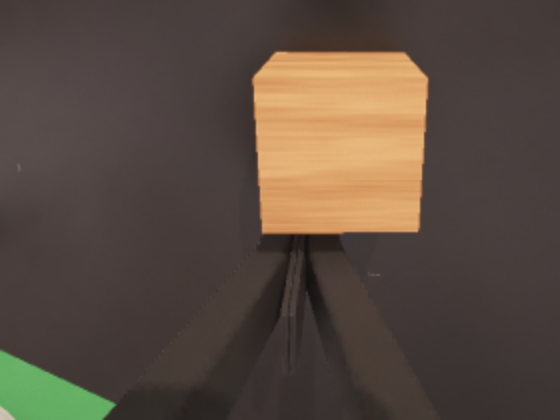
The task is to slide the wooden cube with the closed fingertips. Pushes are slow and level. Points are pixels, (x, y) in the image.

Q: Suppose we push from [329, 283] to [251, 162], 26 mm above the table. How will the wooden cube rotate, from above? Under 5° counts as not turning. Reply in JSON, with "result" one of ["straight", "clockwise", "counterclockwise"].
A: {"result": "clockwise"}
